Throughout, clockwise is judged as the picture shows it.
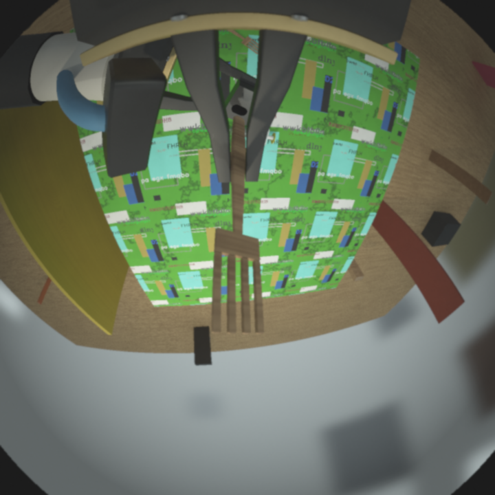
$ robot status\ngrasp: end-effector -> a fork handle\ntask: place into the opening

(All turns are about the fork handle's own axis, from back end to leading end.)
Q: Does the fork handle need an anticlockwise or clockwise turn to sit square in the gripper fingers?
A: anticlockwise
